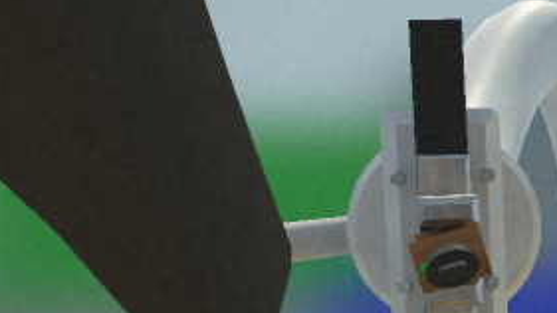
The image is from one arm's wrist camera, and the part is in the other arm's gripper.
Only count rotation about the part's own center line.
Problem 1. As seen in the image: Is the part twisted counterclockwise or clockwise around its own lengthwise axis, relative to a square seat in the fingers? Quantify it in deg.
Counterclockwise, 14°
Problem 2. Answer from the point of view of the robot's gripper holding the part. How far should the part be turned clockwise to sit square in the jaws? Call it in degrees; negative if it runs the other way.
-14
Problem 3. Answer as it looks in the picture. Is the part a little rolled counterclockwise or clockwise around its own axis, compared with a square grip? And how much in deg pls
Counterclockwise, 14°
